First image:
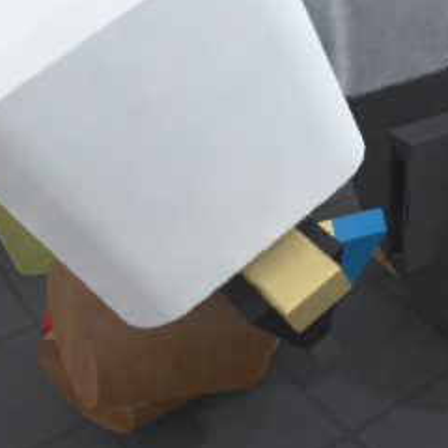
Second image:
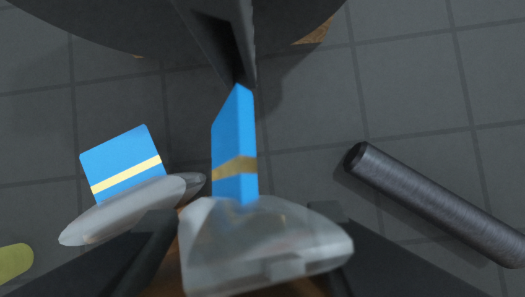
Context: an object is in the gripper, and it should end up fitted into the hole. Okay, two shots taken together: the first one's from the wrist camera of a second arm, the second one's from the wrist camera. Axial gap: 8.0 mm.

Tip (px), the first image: [364, 252]
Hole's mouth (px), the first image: [396, 206]
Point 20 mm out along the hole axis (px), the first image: [334, 230]
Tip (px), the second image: [229, 109]
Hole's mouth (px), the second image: [230, 61]
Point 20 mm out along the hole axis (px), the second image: [235, 146]
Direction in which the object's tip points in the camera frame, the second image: [-0.06, -0.98, 0.19]
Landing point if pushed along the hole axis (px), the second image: [227, 83]
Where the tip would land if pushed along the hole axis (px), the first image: [386, 243]

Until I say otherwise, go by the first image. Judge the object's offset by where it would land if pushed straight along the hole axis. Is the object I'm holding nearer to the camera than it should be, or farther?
It's farther than it should be.

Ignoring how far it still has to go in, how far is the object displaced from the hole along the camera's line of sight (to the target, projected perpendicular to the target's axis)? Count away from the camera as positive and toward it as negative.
+11.9 mm

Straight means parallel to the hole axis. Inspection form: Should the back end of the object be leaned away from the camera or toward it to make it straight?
The back end should be leaned 5° away from the camera.

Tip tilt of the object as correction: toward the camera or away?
As correction, the tip should be tilted 5° toward the camera.

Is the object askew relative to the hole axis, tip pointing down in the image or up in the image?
Down

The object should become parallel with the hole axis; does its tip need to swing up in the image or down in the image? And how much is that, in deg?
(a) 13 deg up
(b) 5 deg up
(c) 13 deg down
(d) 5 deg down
b

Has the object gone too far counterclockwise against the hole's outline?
No

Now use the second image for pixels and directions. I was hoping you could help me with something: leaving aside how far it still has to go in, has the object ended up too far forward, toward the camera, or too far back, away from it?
back

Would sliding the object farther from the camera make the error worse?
Yes
